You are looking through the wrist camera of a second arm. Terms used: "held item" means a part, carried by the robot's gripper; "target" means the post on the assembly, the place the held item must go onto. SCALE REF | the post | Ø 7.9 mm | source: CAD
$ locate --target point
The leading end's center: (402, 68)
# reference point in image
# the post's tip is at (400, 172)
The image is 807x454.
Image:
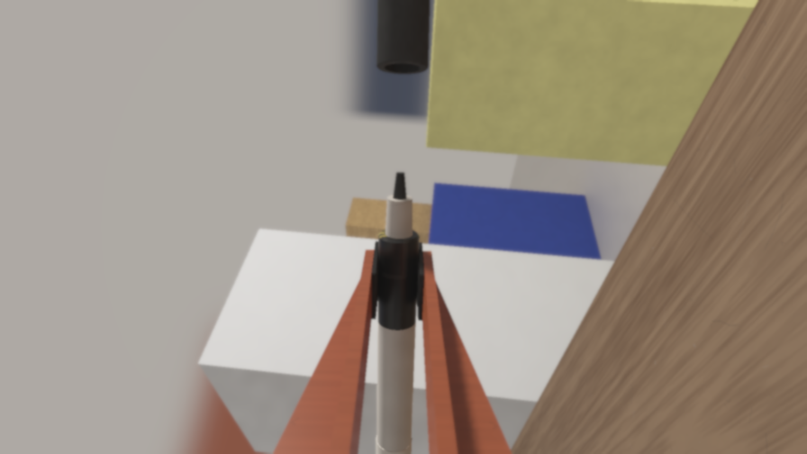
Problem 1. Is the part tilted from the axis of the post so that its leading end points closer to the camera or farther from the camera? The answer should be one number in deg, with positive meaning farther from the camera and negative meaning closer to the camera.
-14.6
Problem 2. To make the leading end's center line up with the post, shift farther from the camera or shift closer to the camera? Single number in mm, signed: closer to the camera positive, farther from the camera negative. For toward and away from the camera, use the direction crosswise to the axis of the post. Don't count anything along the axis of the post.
-4.4
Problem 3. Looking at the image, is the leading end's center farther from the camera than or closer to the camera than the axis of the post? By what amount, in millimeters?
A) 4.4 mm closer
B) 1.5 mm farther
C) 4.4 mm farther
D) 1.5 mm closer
A
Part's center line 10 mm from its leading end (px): (403, 26)
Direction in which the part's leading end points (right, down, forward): [-0.02, 1.00, 0.09]
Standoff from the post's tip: 27.3 mm
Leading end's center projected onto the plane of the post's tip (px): (399, 176)
